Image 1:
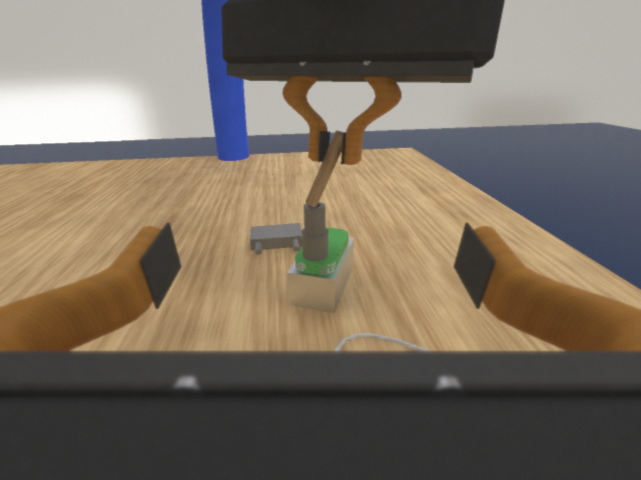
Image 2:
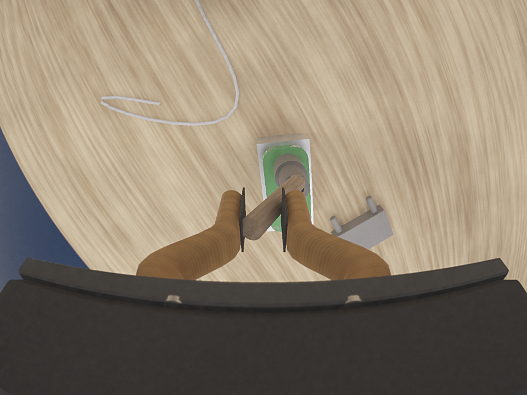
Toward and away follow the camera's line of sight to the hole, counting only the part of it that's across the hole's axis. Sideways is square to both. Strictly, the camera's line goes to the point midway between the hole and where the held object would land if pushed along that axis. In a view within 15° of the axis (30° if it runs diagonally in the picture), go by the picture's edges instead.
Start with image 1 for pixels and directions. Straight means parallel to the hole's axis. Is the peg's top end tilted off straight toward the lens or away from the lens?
Toward the lens, 11 degrees.
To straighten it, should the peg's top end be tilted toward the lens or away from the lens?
Away from the lens, 11 degrees.
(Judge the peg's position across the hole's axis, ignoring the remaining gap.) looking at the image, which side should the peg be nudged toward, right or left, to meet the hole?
right
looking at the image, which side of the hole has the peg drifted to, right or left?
left
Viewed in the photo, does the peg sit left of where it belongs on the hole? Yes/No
Yes
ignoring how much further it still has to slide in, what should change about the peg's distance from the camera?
make it farther
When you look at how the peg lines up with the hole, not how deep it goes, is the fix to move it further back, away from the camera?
Yes
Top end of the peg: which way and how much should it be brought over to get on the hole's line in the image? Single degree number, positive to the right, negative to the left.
-22°
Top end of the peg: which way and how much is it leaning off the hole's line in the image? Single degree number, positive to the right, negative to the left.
22°
